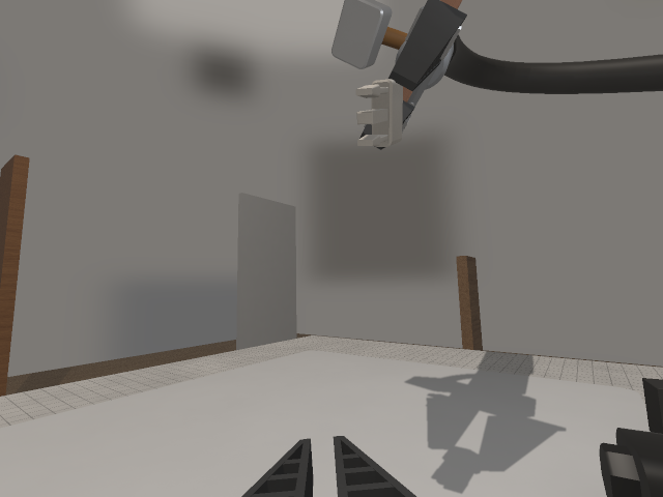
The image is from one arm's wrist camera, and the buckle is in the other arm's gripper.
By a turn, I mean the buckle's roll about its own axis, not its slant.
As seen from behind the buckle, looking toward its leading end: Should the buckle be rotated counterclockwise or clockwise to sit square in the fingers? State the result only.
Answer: counterclockwise
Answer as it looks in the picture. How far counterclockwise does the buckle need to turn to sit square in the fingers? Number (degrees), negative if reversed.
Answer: -32
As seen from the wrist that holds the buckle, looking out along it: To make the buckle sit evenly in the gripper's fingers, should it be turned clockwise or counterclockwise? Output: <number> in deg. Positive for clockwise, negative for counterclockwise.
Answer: -32
